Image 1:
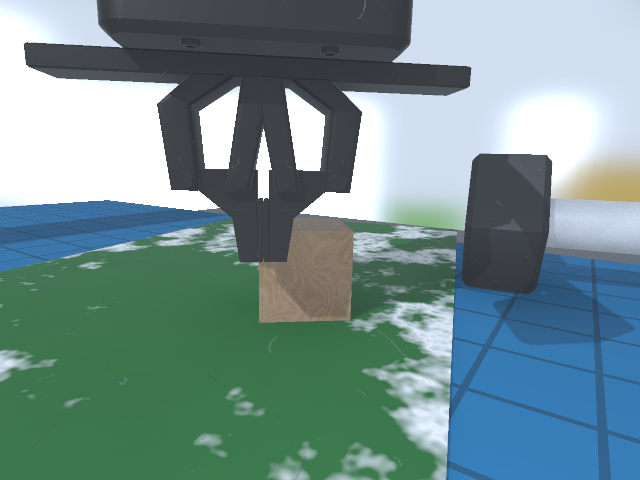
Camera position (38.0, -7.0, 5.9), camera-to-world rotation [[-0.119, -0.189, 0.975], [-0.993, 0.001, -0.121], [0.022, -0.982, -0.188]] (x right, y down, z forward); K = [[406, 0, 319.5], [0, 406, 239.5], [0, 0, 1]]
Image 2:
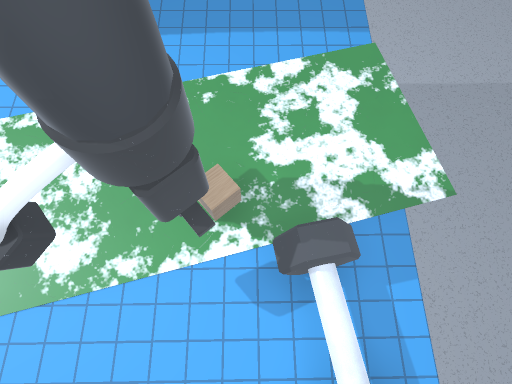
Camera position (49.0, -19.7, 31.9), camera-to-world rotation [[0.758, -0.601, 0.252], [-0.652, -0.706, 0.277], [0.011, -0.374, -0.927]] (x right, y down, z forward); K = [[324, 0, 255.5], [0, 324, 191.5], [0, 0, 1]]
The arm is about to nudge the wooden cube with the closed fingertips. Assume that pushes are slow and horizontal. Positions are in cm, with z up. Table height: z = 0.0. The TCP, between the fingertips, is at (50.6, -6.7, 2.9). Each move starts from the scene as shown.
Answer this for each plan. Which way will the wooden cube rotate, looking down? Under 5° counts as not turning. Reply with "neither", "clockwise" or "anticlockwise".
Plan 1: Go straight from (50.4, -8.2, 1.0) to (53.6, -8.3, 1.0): neither
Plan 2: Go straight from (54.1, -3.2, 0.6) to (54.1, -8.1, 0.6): neither
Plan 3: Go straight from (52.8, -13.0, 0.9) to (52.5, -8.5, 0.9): clockwise
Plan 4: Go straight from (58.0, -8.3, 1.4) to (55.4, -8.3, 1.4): neither
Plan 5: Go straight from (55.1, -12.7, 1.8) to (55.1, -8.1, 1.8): anticlockwise
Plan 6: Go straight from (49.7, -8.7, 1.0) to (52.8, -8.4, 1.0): neither
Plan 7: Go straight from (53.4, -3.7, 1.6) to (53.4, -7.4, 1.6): anticlockwise
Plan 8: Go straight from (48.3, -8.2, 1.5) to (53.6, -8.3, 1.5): neither
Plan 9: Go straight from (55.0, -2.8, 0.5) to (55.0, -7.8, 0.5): clockwise
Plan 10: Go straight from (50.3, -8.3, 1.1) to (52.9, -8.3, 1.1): neither
